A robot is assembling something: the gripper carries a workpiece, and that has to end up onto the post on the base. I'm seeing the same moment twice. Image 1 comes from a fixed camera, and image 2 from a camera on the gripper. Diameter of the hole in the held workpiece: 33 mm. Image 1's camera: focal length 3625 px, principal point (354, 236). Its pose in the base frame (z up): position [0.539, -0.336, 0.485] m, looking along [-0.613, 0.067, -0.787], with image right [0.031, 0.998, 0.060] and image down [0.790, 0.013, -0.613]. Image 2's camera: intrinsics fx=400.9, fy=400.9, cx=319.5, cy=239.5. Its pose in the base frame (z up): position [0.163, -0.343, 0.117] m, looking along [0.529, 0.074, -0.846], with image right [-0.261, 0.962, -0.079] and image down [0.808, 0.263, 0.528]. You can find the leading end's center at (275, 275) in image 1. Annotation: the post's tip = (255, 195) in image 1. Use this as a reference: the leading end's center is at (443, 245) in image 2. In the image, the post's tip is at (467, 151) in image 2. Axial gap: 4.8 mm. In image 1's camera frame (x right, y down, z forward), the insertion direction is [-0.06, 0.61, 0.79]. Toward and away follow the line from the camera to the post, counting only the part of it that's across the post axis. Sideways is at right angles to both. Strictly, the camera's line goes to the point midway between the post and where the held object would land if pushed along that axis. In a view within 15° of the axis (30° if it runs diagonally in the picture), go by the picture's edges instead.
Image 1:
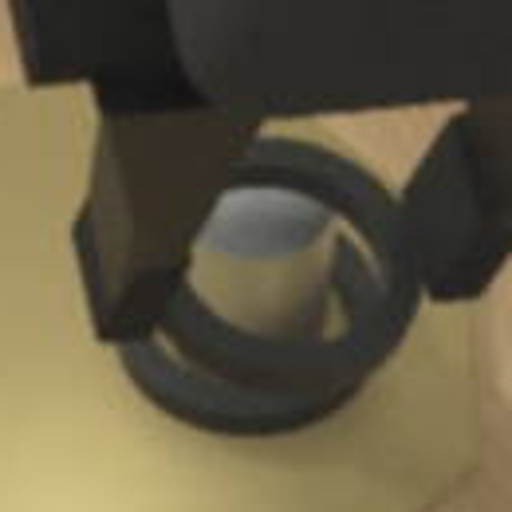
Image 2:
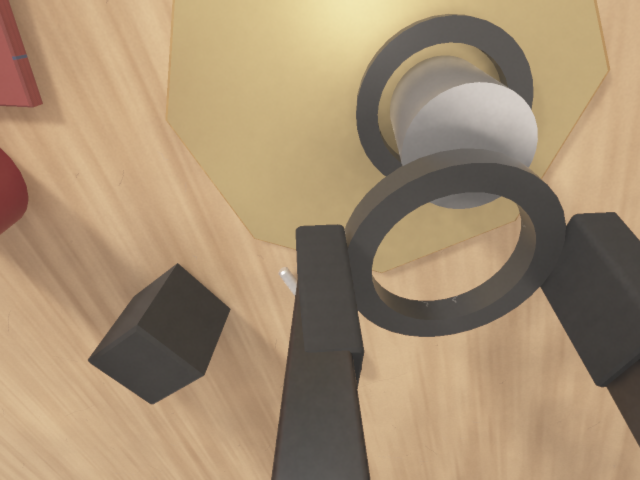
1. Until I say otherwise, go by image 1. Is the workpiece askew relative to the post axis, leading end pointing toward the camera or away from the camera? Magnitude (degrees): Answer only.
1.2° away
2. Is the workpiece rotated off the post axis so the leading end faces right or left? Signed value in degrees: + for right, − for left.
-9.7
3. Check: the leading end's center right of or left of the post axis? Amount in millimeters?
4 mm right
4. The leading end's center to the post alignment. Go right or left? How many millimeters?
4 mm left
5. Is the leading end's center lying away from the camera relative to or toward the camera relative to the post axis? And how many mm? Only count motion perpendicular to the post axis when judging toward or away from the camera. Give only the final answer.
19 mm toward
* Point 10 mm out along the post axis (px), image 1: (258, 155)
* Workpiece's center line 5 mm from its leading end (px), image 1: (282, 256)
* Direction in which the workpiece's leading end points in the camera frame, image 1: [-0.23, 0.58, 0.78]
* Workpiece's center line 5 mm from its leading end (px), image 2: (450, 260)
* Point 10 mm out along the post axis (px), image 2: (481, 170)
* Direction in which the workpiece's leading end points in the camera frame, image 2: [-0.07, -0.59, 0.80]
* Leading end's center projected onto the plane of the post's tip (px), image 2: (439, 233)
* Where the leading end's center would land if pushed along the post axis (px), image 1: (273, 294)
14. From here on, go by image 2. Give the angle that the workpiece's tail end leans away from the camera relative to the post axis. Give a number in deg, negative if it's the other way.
8.2
